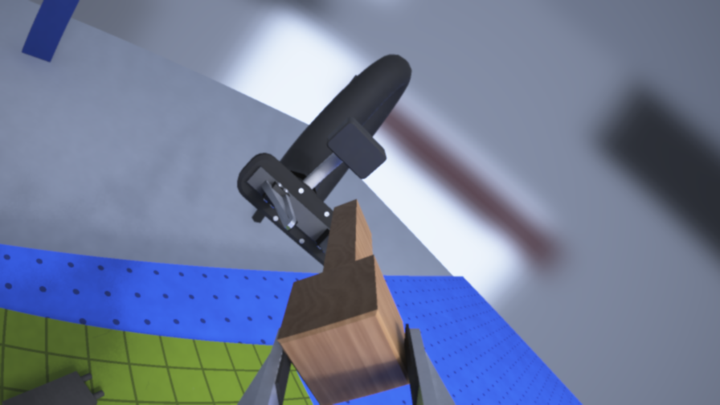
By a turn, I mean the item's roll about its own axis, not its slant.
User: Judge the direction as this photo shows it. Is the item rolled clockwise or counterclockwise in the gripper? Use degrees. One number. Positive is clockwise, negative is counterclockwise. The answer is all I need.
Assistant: -22
